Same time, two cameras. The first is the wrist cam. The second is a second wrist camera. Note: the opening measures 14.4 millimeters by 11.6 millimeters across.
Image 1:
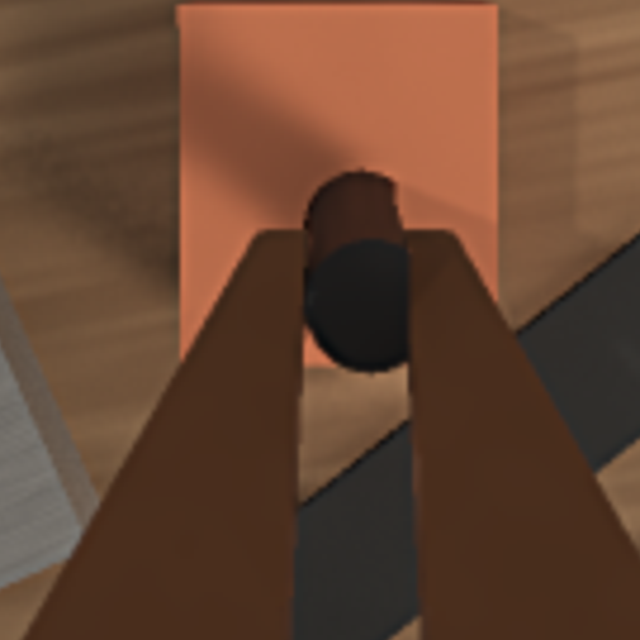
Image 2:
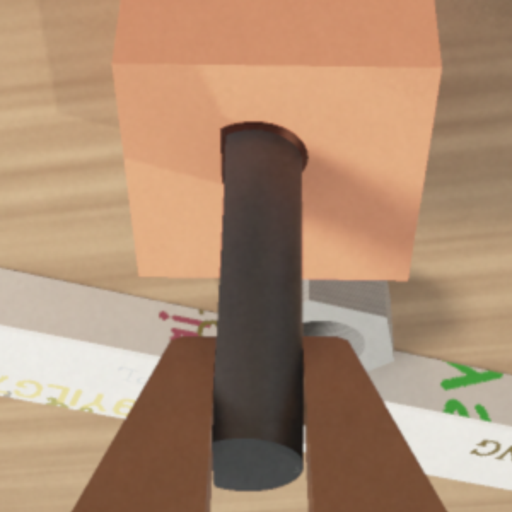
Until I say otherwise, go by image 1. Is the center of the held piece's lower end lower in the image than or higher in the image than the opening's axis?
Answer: Higher
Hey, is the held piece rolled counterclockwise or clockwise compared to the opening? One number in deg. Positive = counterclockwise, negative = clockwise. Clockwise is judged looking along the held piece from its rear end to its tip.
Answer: 0
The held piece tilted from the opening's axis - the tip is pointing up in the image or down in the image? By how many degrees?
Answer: 0°
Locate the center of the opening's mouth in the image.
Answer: [360, 227]
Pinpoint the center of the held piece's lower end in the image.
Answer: [360, 221]
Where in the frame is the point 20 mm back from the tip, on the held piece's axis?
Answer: [365, 254]
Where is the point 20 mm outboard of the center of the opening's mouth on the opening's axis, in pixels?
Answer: [364, 261]
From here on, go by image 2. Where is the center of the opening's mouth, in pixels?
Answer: [254, 157]
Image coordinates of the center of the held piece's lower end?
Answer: [254, 161]
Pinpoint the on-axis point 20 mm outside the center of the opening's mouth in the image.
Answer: [250, 282]
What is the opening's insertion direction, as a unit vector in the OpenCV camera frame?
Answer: [0.02, -0.75, 0.66]
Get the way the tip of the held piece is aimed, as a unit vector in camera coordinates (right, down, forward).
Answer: [0.02, -0.75, 0.66]
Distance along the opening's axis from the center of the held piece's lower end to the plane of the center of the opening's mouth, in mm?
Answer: 0.2 mm
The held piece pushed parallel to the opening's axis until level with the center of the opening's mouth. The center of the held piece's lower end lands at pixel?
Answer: [254, 160]
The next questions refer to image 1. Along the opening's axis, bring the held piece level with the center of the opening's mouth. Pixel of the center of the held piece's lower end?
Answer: [360, 221]
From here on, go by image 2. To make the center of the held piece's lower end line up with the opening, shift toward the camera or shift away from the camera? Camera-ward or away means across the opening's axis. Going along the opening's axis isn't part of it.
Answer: Toward
